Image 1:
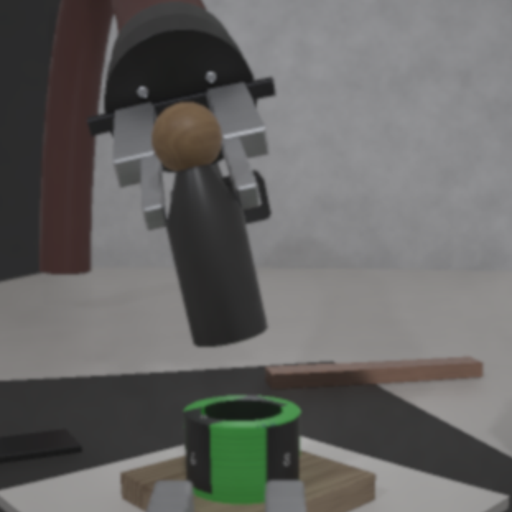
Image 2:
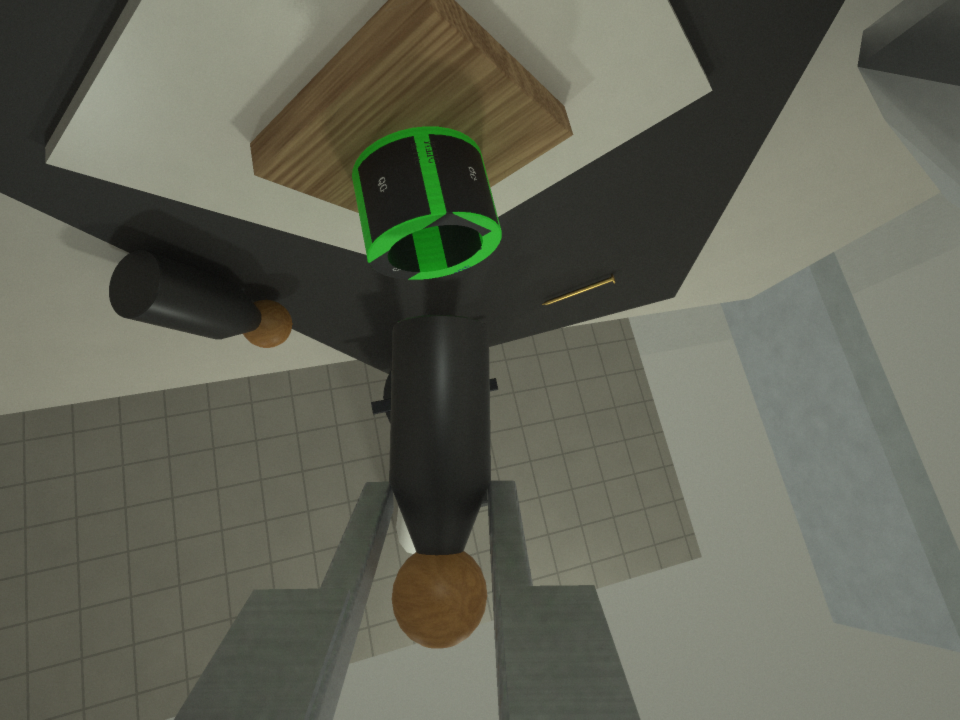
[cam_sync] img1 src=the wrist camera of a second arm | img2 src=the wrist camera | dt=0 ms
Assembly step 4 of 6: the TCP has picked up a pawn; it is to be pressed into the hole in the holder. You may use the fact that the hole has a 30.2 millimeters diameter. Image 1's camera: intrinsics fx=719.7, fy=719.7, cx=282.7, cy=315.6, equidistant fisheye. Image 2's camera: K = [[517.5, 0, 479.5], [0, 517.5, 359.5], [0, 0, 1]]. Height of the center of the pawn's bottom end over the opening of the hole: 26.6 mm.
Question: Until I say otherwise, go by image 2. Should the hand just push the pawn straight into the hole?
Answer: Not yet. Swing the pawn's tail end 12.1° right, pivoting on its leading end. Shift the pawn 3 mm right and 4 mm away from the camera. Then push it straight in.
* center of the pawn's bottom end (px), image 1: [230, 336]
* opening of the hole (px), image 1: [241, 409]
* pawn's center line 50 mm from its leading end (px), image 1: [200, 200]
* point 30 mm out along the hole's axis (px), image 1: [240, 328]
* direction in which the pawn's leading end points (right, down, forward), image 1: [0.20, 0.96, 0.20]
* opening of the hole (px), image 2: [435, 250]
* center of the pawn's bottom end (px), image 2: [441, 328]
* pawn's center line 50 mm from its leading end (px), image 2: [440, 505]
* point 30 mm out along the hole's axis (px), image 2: [455, 340]
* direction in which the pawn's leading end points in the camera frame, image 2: [-0.01, -0.98, 0.20]
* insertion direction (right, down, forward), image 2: [-0.22, -0.95, 0.23]
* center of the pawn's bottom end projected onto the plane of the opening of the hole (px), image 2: [423, 246]
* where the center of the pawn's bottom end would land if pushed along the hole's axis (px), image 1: [231, 407]
